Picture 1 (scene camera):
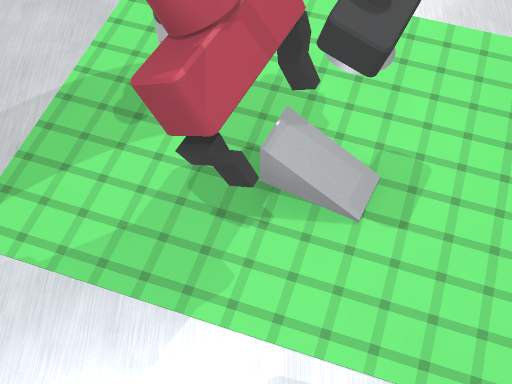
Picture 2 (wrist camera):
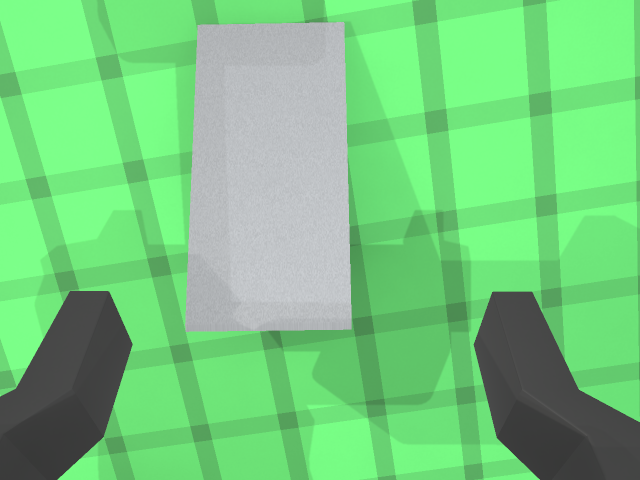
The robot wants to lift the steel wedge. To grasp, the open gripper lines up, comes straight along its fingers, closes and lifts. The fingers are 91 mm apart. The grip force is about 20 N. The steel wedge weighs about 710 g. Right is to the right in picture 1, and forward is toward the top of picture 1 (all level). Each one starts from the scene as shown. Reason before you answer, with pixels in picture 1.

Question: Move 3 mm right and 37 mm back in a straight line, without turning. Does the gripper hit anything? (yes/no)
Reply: Path of the gripper's tip: (276, 131) to (281, 173)
Height above the table: 53 mm to 53 mm
Nothing is in the way.
Answer: no

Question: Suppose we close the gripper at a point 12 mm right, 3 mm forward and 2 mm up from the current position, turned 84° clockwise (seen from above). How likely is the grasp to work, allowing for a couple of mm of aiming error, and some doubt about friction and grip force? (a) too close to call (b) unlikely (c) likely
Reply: Open fingertips: (235, 108) and (352, 144)
Their height above the table: 55 mm
Way in: clear.
Between the pads: nothing. They close 7 mm short of it.
Answer: b
